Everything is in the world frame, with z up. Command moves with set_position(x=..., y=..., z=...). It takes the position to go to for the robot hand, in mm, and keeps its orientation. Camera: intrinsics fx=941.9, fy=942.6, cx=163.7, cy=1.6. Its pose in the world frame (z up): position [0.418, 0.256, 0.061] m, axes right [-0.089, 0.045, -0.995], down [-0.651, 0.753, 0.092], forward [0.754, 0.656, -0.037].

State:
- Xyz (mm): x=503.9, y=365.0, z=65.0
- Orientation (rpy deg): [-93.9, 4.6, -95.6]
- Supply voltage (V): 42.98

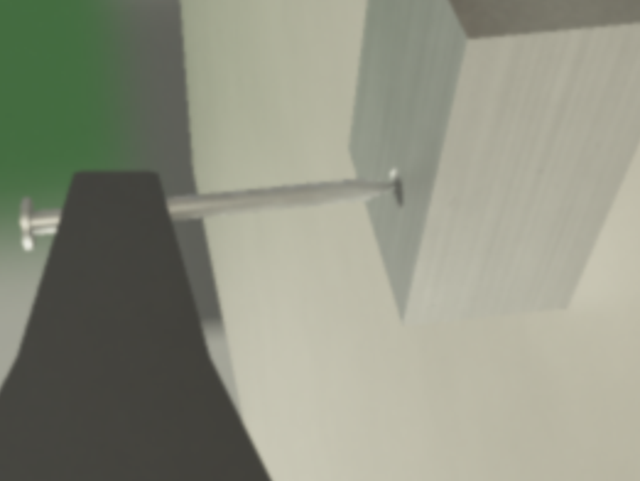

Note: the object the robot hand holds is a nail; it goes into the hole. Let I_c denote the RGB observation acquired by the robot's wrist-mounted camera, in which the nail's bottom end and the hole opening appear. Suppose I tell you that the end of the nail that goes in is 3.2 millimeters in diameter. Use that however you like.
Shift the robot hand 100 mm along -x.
set_position(x=403.9, y=365.0, z=65.0)
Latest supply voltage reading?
42.98 V
